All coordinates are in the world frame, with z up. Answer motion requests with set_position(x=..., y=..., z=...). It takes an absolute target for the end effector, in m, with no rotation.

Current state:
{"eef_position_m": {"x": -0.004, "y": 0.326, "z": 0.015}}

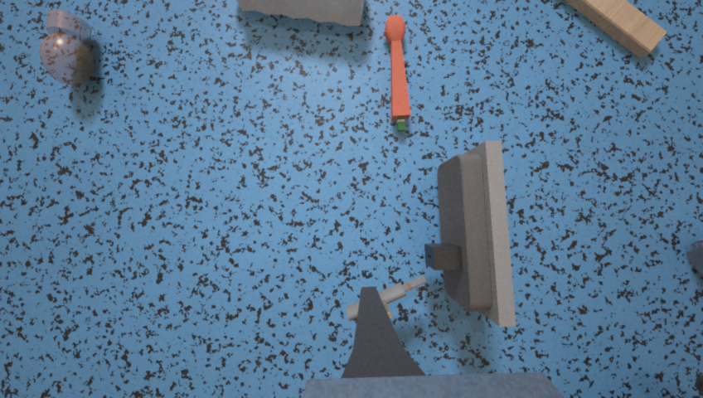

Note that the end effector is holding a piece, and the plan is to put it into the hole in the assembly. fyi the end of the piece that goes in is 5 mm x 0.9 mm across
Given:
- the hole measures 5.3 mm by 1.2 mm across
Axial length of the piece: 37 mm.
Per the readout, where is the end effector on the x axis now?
-0.004 m
